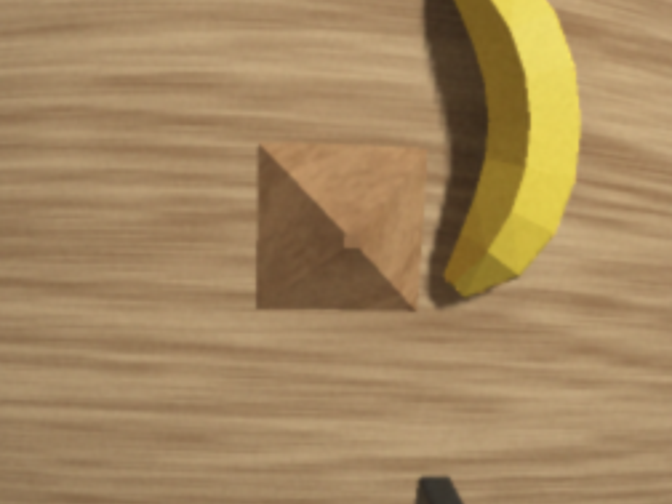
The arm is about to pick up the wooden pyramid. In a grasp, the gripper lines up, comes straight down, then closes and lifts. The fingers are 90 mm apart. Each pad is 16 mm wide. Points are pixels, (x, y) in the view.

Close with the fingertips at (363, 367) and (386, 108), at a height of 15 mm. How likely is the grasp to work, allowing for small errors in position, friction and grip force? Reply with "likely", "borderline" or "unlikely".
unlikely
